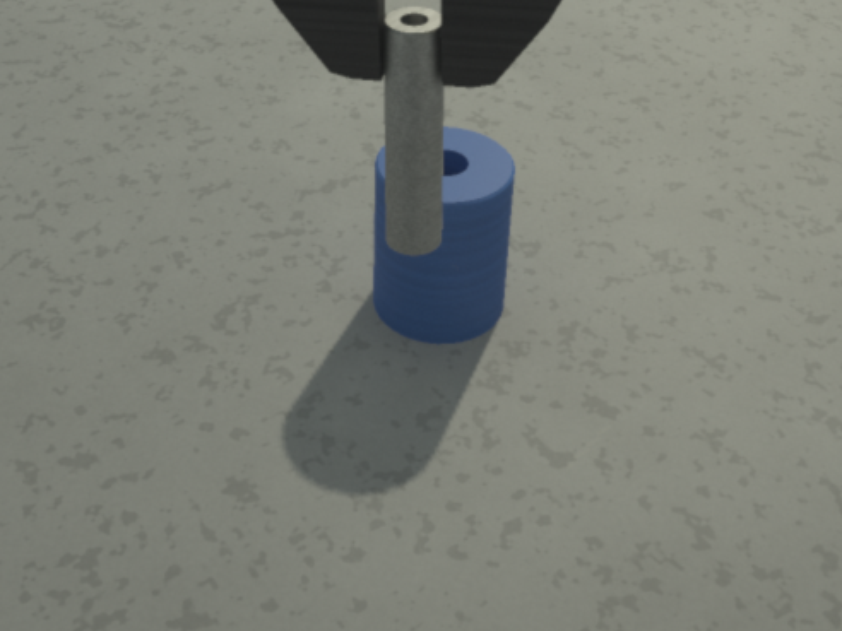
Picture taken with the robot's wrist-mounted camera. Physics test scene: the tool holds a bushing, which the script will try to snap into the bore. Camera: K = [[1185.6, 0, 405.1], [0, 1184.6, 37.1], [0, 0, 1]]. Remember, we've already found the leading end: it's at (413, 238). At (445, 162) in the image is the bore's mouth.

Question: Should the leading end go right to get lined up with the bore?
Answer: yes
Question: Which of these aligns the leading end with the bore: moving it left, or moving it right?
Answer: right
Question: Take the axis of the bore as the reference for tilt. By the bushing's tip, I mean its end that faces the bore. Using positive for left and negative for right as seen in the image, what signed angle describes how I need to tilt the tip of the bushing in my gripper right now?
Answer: 2°
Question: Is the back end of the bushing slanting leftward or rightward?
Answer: It slants leftward.
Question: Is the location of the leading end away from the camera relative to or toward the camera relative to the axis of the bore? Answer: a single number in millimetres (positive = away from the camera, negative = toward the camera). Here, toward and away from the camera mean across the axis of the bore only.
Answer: -31.6
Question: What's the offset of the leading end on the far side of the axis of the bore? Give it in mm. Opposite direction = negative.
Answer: -31.6
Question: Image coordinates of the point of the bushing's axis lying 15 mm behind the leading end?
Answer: (414, 134)
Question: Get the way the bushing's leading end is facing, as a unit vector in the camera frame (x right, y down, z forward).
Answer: [0.00, 0.89, 0.46]
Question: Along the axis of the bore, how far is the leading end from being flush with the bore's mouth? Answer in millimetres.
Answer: 9.9 mm
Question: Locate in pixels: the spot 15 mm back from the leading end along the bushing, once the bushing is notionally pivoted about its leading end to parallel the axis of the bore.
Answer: (417, 134)
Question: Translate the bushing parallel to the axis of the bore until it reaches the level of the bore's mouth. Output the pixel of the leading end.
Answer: (411, 300)
